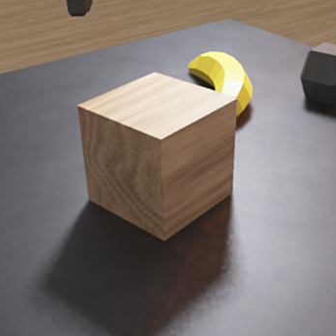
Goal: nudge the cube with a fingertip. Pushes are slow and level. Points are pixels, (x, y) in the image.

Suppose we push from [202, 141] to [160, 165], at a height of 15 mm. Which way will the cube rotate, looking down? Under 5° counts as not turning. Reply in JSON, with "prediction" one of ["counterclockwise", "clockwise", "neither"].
{"prediction": "counterclockwise"}
